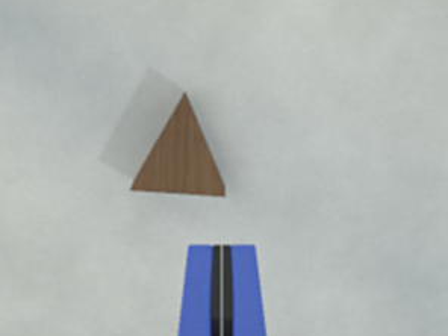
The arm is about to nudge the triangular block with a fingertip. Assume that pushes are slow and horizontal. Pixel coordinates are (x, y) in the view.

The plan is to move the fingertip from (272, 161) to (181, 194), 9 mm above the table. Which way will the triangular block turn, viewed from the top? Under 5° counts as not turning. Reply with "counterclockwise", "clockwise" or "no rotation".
clockwise

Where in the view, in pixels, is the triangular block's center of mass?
(180, 158)

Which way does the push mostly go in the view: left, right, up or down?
left
